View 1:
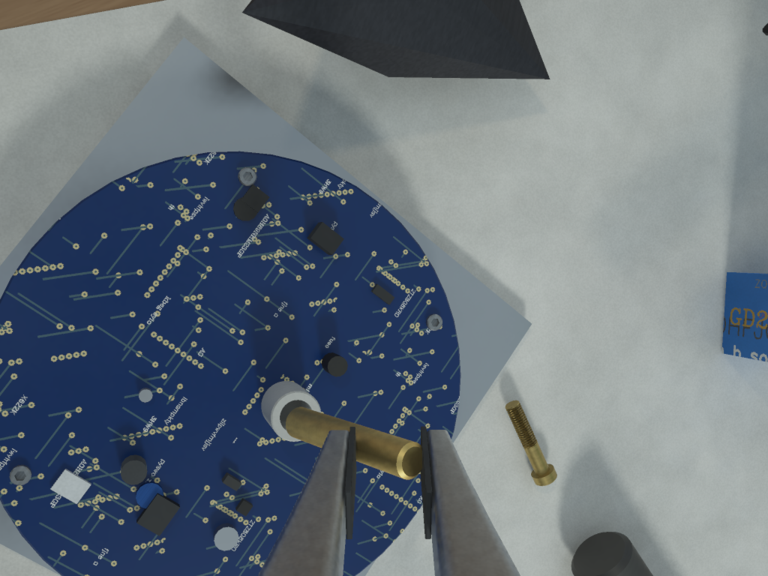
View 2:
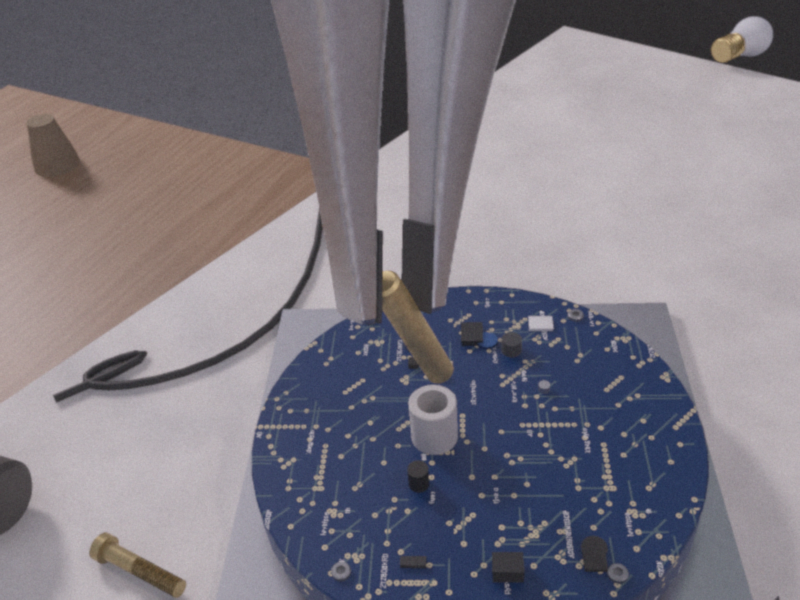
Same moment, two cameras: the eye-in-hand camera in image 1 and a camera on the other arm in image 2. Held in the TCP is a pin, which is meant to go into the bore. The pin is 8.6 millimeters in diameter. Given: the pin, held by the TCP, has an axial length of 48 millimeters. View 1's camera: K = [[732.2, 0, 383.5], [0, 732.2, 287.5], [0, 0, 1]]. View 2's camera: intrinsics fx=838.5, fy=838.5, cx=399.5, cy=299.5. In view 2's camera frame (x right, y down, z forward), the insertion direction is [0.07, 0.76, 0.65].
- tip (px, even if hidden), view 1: x=297, y=421
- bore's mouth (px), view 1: x=296, y=416
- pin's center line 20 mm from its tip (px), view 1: x=340, y=436
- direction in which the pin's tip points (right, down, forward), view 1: [-0.64, -0.05, 0.77]
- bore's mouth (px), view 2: x=432, y=401
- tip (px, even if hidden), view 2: x=440, y=372
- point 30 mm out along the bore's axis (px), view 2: x=428, y=331
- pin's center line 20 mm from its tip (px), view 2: x=418, y=337
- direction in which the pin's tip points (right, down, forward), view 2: [0.35, 0.56, 0.75]
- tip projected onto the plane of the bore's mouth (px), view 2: x=442, y=401
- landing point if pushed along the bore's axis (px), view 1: x=287, y=411
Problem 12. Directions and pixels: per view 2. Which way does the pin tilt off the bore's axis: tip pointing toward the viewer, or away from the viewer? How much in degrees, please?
away, 12°
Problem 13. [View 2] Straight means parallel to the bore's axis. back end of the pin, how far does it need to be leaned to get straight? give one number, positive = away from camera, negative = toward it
+12°
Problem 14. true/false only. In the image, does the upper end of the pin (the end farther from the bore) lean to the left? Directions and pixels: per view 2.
true
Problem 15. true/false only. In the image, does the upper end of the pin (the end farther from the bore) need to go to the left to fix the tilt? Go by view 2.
false
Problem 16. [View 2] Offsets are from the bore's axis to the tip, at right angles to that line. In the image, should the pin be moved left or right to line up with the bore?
Left
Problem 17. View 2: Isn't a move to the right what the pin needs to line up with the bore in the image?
No
